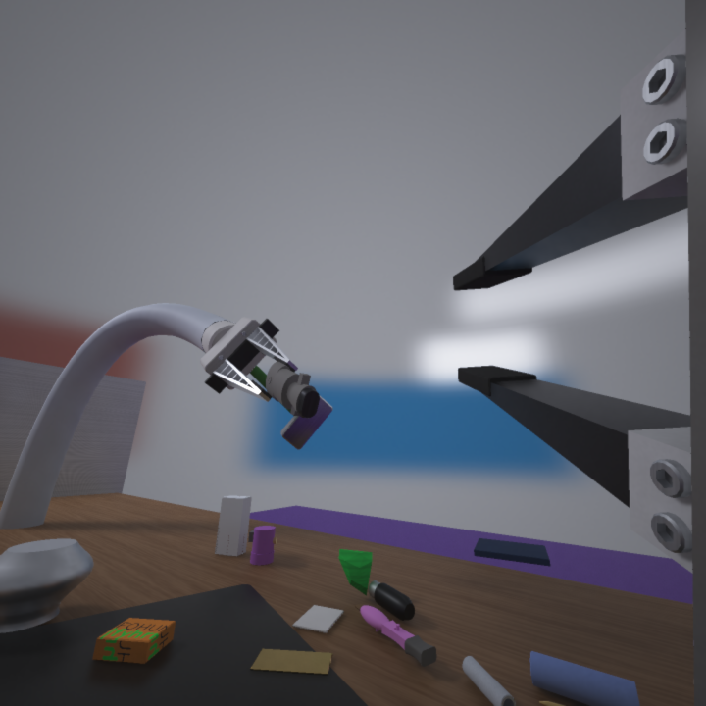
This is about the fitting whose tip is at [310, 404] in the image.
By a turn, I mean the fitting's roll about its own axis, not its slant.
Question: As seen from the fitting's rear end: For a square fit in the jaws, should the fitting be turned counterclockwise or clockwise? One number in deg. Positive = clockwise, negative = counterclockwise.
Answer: -32
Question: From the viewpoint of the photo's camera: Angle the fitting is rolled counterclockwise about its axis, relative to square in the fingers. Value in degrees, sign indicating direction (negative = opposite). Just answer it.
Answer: 32
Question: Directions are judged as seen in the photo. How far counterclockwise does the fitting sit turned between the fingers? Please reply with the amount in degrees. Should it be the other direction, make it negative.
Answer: 32
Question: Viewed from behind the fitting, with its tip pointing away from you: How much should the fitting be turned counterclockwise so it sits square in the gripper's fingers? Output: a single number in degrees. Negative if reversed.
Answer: 32
